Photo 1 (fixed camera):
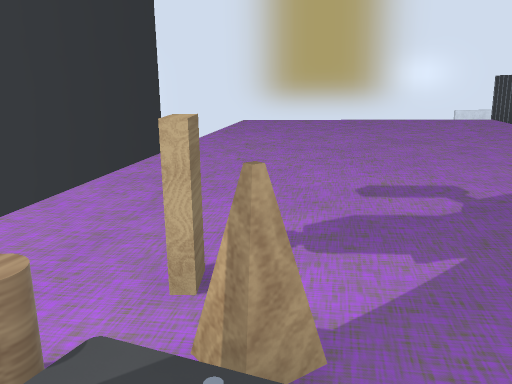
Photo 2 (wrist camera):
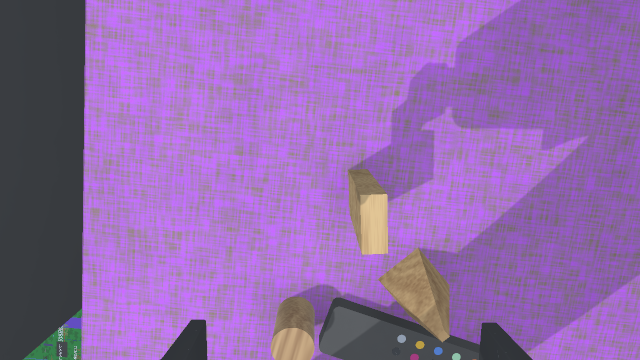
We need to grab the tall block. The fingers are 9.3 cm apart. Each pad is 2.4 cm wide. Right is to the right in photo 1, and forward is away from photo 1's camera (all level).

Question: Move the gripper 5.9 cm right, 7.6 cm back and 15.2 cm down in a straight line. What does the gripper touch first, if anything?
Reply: Nothing
